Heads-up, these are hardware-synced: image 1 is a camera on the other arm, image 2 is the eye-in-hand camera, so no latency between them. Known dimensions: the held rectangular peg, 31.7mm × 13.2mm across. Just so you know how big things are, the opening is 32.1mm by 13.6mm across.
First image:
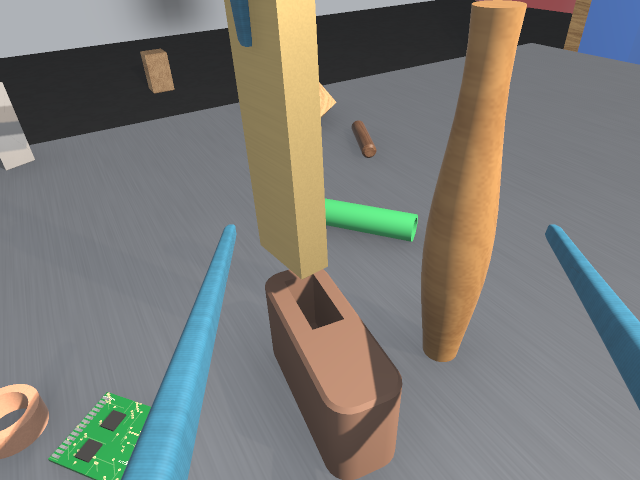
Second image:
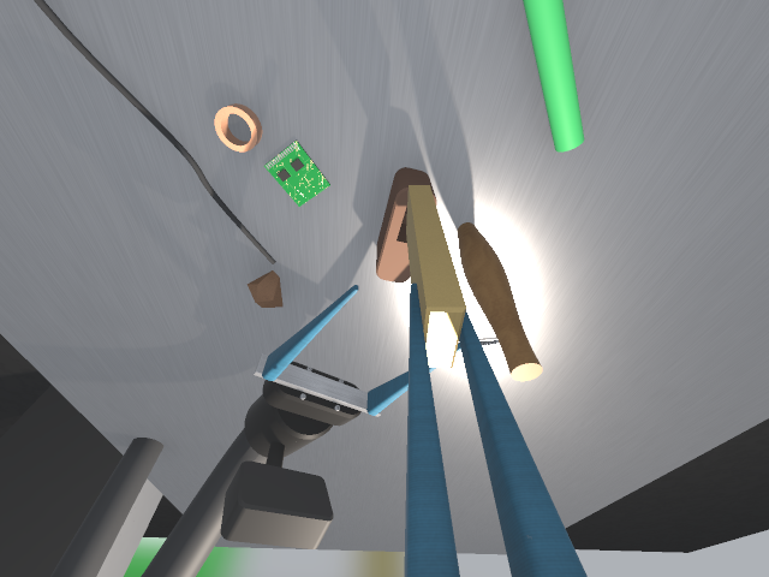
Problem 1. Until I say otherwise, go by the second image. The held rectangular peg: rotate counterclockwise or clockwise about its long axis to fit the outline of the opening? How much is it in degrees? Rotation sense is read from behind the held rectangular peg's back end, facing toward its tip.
13 deg clockwise

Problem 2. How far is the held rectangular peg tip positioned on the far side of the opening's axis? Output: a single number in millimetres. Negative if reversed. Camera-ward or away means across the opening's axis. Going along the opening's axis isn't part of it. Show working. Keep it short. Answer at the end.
The second image: tip at (417, 208), opening at (411, 223)
The first image: tip at (293, 257), opening at (312, 299)
Let g be the gap along the axis, d the offset away from the second image's camera, and s the offset to the right in the second image
s ≈ 5.6 mm
In the second image it looks -8.5 mm out along the axis: 0.46 g + 0.89 d - 0.02 s = -8.5
In the first image it looks 18.2 mm out along the axis: 0.74 g - 0.46 d + 0.48 s = 18.2
Solving: g = 11.4 mm, d = -15.3 mm
Answer: -15.3

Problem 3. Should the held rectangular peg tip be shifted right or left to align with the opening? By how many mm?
5.6 mm left

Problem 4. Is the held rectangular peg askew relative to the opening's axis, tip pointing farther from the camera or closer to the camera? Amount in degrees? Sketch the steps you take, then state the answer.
Tip at (417, 208)
50 mm back along its center line: (424, 248)
If it were straight, that would be at (425, 249)
The difference has a component of 1.3 px closer to the camera
At about 1.62 px/mm, that's 1.3 / 1.62 = 0.8 mm
Its back end leans asin(0.8 / 50) = 1° that way, so its tip points farther from the camera
Answer: 1 deg farther
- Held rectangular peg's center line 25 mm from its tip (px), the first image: (288, 206)
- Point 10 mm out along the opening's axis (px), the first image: (311, 280)
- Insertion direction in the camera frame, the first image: [0.03, 0.82, 0.57]
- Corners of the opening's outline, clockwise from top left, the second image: (408, 200), (427, 204), (413, 244), (396, 240)
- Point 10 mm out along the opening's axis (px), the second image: (412, 230)
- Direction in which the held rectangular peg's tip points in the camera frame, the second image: [0.01, -0.63, 0.77]
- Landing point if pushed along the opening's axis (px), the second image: (415, 201)
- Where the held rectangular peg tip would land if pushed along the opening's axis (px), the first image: (294, 278)
